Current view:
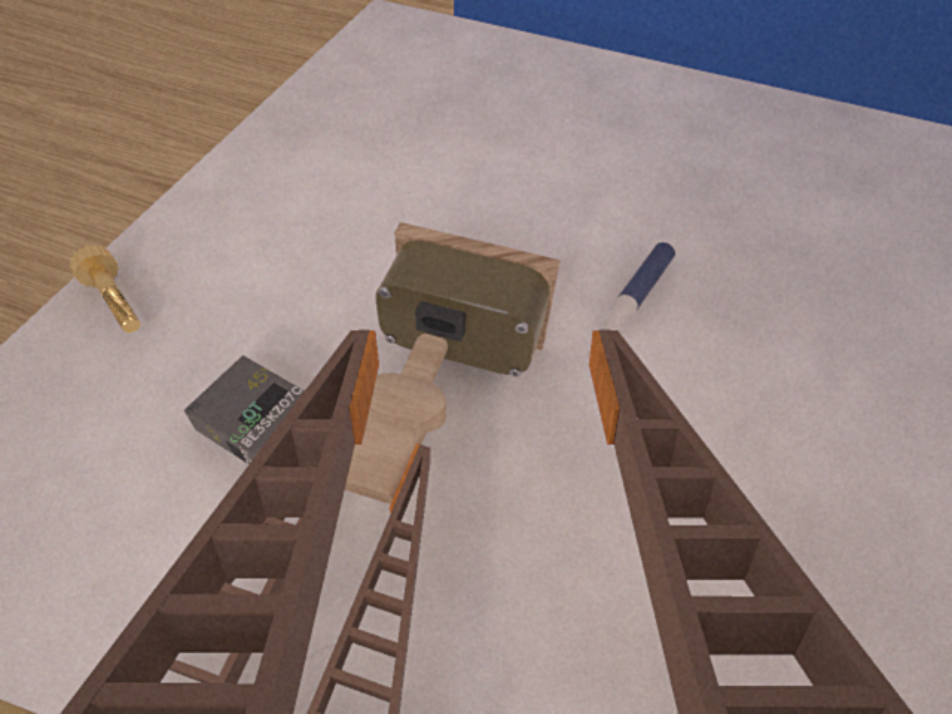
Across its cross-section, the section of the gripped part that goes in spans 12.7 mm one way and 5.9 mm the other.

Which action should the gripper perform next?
Move the gripped part 1 mm left. Then slide it straight in.
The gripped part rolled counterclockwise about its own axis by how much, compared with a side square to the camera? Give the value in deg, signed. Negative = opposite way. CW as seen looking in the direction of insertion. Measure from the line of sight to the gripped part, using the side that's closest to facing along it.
+15.9
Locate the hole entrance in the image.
(438, 326)
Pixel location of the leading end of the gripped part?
(434, 340)
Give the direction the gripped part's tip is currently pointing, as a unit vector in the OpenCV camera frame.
[0.30, -0.76, 0.58]
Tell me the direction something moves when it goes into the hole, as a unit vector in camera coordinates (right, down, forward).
[0.30, -0.75, 0.59]
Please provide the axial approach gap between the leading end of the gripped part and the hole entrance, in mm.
7
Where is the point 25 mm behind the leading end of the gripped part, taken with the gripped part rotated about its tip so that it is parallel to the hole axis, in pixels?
(411, 390)
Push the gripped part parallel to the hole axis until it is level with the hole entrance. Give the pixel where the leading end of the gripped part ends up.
(440, 326)
